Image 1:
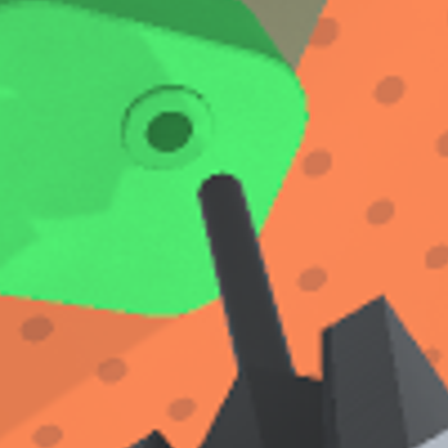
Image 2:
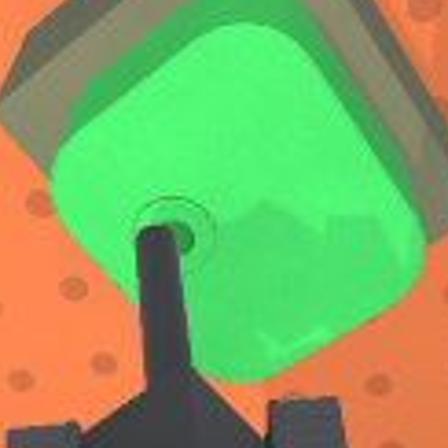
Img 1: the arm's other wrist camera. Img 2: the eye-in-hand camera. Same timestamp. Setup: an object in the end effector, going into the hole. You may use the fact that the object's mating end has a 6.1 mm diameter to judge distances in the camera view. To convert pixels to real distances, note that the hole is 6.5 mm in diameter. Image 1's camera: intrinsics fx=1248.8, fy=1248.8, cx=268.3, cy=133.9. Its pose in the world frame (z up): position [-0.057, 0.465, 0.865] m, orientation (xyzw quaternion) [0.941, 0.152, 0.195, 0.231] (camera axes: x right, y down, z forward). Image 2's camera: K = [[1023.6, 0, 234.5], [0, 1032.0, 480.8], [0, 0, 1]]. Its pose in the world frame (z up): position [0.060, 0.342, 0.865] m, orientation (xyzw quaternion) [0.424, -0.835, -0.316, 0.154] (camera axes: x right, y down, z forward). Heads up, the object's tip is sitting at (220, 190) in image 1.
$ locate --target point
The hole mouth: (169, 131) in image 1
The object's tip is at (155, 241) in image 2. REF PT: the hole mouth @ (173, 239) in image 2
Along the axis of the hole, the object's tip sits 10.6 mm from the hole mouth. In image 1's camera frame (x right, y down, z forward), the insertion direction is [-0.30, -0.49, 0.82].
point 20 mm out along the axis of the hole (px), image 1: (206, 211)
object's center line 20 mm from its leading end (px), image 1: (244, 286)
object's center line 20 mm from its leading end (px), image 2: (163, 321)
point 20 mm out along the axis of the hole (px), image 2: (165, 308)
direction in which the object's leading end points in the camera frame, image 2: [-0.11, -0.68, 0.73]
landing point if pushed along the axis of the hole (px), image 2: (160, 207)
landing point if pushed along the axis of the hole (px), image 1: (199, 149)
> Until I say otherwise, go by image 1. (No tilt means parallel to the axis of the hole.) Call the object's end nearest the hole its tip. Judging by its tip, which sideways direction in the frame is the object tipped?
Right
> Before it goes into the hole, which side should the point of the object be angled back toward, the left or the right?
It should be angled back toward the left.
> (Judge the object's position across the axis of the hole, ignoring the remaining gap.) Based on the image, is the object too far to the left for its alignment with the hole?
No
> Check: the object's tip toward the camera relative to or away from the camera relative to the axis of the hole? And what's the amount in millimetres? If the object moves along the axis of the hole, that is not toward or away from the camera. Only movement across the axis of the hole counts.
4.8 mm away
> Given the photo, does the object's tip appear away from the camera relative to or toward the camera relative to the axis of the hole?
away
